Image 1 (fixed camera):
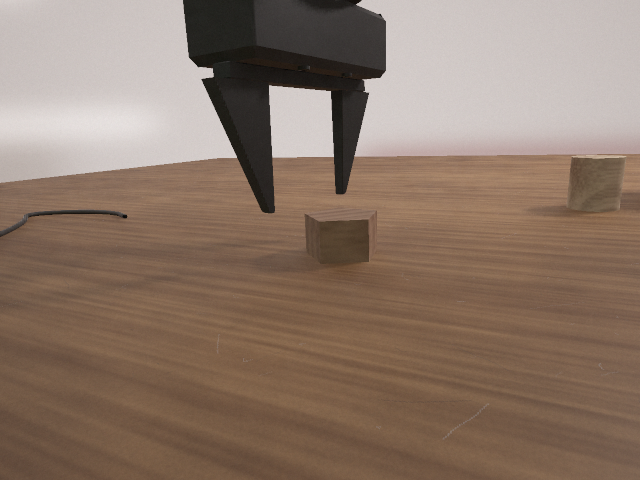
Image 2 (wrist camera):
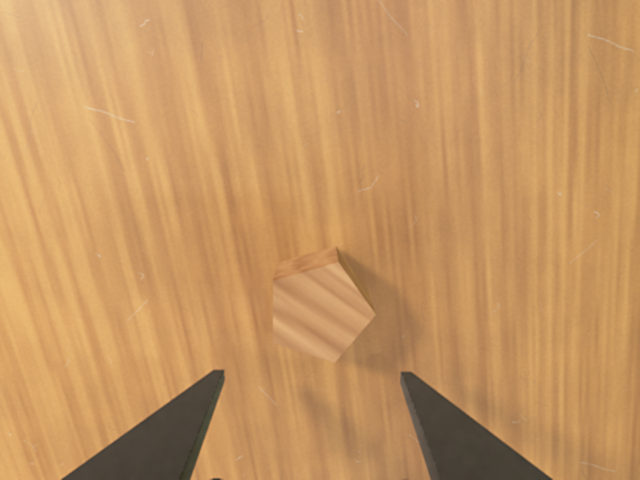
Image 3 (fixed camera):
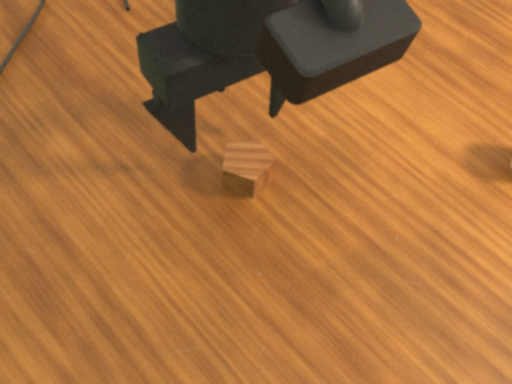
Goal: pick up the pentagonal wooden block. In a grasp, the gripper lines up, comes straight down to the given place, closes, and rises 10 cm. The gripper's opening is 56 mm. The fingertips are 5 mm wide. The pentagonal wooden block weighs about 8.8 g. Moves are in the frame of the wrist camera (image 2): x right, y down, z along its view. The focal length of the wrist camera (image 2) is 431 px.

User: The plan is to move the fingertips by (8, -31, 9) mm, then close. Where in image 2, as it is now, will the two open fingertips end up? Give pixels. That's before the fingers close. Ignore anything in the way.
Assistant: (253, 274) and (418, 277)

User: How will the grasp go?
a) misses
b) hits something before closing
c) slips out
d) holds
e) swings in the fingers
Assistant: d
